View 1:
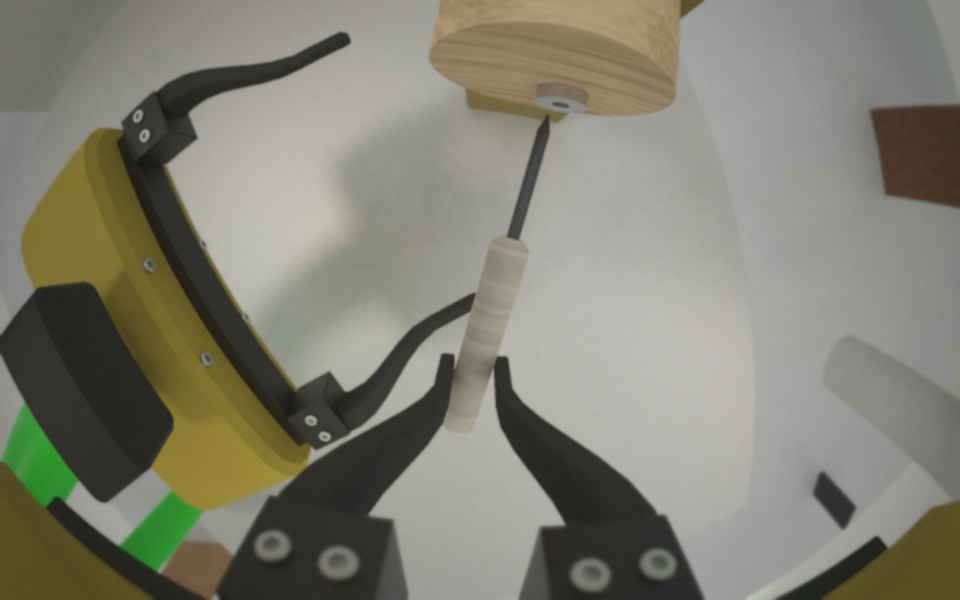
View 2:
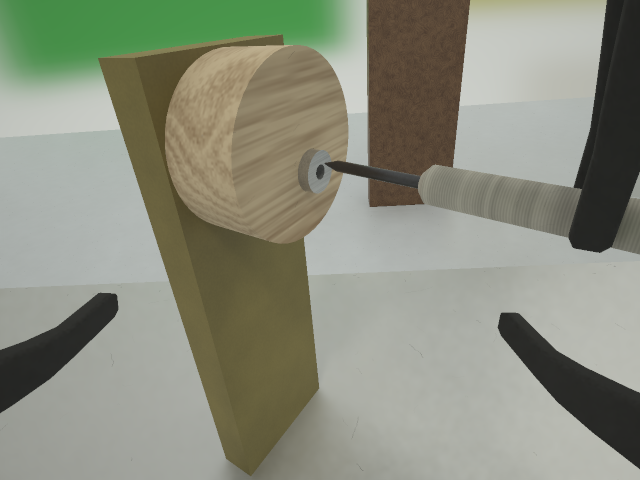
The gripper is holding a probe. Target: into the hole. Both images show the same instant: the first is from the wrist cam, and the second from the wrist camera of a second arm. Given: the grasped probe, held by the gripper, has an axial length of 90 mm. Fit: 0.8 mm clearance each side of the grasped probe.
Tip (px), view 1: (548, 114)
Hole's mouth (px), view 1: (560, 105)
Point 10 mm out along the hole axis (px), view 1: (555, 141)
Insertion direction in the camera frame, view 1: [0.15, -0.95, -0.29]
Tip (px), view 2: (325, 163)
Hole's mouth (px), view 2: (320, 172)
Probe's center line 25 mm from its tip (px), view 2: (397, 178)
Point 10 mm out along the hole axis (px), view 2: (347, 176)
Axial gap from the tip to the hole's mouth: 0.0044 m
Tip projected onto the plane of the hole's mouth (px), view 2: (313, 161)
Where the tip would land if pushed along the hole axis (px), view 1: (550, 97)
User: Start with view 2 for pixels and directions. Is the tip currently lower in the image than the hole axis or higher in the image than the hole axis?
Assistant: Higher
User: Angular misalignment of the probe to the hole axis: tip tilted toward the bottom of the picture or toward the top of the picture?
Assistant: Up
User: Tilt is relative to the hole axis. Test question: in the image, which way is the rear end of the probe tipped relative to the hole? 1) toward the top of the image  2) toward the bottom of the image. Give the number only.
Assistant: 2
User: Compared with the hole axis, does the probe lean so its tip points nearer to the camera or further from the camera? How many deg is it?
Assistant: 7° further
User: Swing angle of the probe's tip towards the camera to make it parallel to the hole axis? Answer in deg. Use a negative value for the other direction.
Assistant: 7
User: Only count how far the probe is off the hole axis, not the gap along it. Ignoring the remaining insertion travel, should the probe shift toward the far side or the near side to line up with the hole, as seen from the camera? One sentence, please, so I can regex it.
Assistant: It should shift toward the far side.
